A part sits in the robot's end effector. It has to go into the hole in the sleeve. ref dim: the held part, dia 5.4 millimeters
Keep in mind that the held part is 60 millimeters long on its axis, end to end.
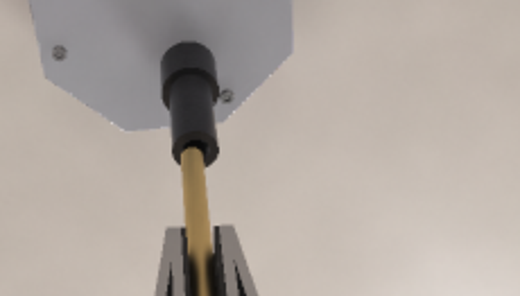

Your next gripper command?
Shift the part 1.0 mm right and 1.7 mm away from the camera. Then push it straight in.
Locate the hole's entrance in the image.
(195, 151)
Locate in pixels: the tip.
(191, 156)
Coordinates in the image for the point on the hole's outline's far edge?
(196, 160)
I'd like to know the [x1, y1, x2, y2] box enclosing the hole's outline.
[183, 141, 207, 160]
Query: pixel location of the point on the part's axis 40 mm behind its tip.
(201, 268)
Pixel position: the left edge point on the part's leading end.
(180, 157)
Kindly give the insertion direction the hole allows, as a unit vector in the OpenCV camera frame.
[-0.02, -0.63, 0.77]
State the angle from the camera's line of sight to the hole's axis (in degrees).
34°
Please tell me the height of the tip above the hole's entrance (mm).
4.7 mm
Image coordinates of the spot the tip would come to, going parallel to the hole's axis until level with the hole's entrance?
(190, 145)
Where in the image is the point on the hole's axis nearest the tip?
(196, 162)
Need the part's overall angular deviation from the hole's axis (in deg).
0°
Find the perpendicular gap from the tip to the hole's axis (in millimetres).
2.0 mm
